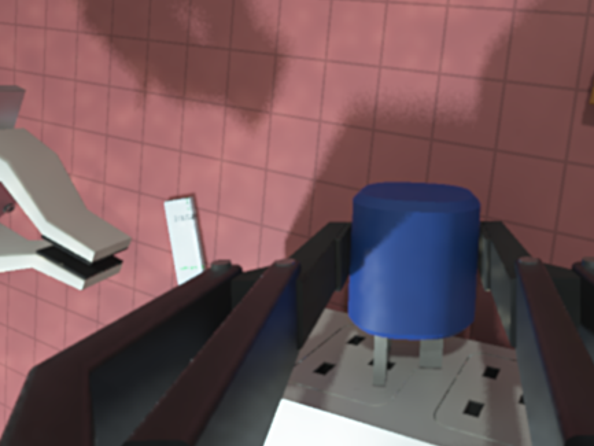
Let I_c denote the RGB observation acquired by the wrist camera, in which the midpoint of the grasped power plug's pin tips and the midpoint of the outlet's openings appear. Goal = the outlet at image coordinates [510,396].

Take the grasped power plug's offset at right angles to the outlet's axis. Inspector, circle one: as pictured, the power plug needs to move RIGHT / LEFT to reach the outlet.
Right

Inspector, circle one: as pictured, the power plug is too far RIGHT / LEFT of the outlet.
Left

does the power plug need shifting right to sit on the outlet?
yes

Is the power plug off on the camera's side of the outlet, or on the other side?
the other side

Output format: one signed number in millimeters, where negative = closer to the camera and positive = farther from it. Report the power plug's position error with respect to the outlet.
12.2

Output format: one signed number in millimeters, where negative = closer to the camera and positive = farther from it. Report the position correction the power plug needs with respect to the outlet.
-12.2

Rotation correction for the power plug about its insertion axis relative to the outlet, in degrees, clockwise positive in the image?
+21

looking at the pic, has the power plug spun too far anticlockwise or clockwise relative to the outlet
anticlockwise

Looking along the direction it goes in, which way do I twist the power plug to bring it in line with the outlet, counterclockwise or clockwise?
Twist it 21° clockwise.
